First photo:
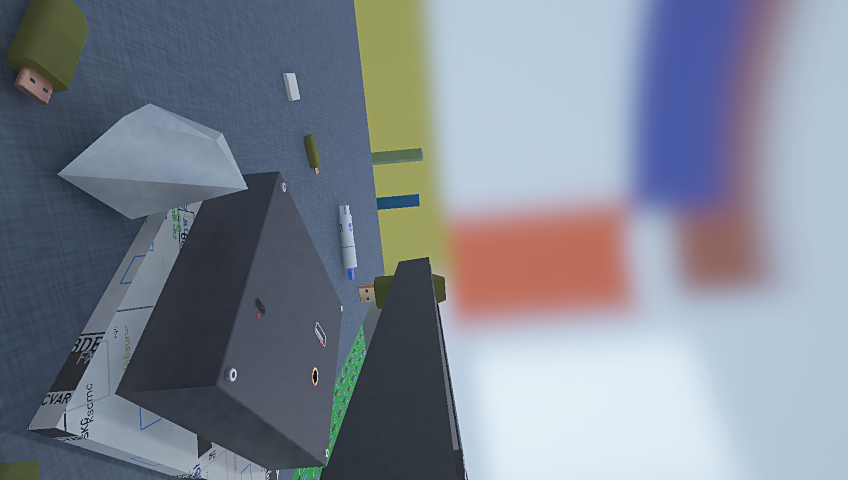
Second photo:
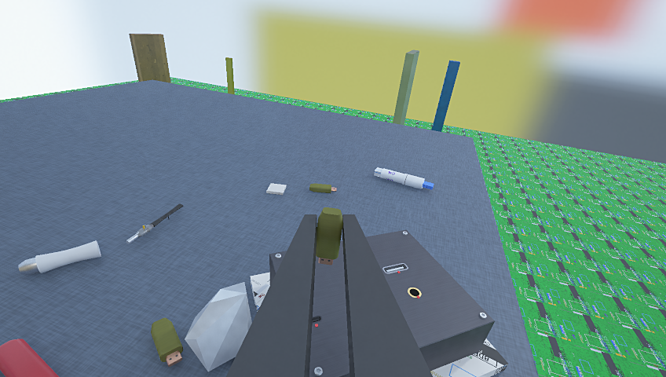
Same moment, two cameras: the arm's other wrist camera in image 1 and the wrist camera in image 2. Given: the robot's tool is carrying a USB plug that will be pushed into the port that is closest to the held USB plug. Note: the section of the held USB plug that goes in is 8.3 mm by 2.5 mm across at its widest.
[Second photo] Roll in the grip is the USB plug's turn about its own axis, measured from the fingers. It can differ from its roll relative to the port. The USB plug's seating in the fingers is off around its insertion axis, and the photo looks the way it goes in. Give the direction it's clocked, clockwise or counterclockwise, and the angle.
clockwise, 6.2°
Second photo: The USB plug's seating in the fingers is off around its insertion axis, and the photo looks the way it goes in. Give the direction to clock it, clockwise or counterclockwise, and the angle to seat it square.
counterclockwise, 6.2°
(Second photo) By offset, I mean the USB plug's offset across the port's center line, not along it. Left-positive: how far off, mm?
-3.3 mm
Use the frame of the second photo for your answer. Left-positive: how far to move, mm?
3.3 mm
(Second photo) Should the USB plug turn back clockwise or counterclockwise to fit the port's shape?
counterclockwise
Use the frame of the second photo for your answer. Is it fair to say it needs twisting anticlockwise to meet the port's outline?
Yes
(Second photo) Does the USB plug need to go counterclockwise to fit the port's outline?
Yes
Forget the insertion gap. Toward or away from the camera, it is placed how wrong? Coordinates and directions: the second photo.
Too far away from the camera
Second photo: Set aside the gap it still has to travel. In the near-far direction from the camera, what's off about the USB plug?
It's too far from the camera.
